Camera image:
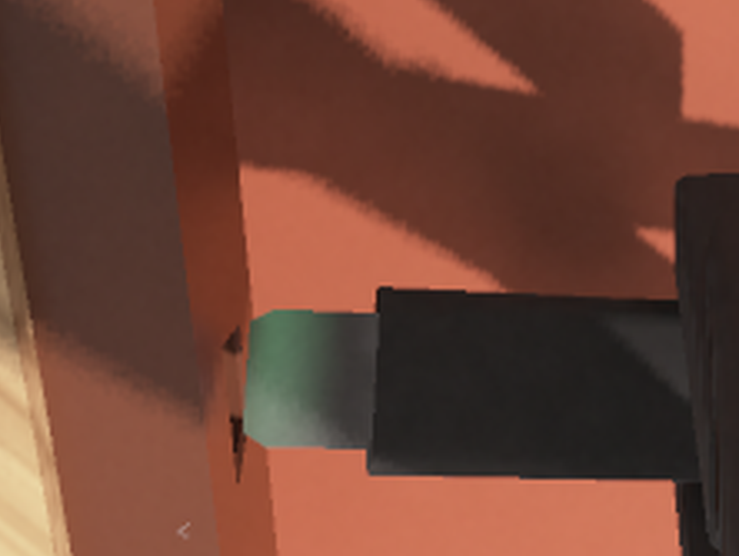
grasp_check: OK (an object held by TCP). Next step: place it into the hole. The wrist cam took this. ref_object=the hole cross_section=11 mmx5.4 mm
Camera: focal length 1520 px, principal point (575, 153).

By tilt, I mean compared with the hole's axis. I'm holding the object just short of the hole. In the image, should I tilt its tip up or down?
Down
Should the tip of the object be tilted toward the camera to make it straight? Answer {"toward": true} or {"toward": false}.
{"toward": false}
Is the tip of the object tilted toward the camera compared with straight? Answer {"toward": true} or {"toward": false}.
{"toward": true}
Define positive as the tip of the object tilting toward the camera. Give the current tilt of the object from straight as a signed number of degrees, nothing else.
10.0
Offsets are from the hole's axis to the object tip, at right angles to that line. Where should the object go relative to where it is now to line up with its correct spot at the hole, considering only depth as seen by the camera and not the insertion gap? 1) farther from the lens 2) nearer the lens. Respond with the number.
1
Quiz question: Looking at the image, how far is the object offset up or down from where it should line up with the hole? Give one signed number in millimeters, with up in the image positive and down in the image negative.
+1.3 mm
